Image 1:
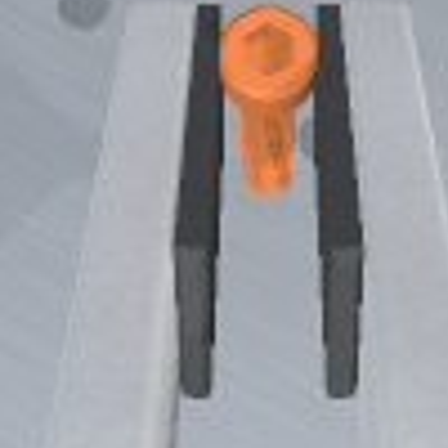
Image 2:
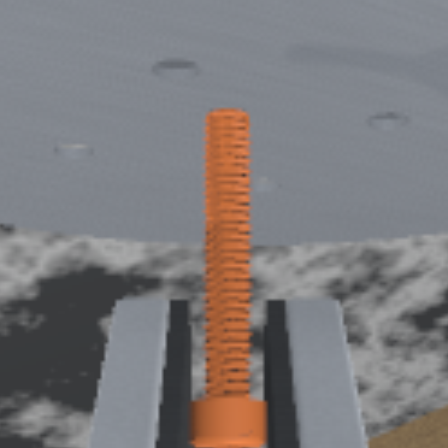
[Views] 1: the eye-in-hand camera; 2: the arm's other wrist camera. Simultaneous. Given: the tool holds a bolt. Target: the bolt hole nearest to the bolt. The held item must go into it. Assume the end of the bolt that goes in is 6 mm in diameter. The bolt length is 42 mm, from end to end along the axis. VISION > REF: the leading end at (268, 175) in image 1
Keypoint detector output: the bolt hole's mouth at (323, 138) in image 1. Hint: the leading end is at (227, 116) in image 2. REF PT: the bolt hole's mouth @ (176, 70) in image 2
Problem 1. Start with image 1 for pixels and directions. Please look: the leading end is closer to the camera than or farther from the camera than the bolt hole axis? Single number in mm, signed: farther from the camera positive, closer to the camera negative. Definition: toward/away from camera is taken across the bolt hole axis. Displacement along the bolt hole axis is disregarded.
-8.3
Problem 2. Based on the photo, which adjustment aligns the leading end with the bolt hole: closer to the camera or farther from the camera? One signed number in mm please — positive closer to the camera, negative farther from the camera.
-8.3
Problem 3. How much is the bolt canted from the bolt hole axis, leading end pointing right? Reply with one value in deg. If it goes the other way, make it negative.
0.0
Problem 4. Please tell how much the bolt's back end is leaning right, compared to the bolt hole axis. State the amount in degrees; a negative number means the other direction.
0.0
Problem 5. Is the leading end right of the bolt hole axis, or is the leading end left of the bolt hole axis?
left
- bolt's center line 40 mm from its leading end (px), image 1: (268, 59)
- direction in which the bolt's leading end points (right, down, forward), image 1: [0.00, 0.39, 0.92]
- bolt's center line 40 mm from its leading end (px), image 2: (227, 426)
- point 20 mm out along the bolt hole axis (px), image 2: (173, 206)
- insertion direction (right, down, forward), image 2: [0.00, -0.98, 0.22]
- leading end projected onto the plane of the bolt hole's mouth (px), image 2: (227, 45)
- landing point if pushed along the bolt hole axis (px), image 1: (268, 196)
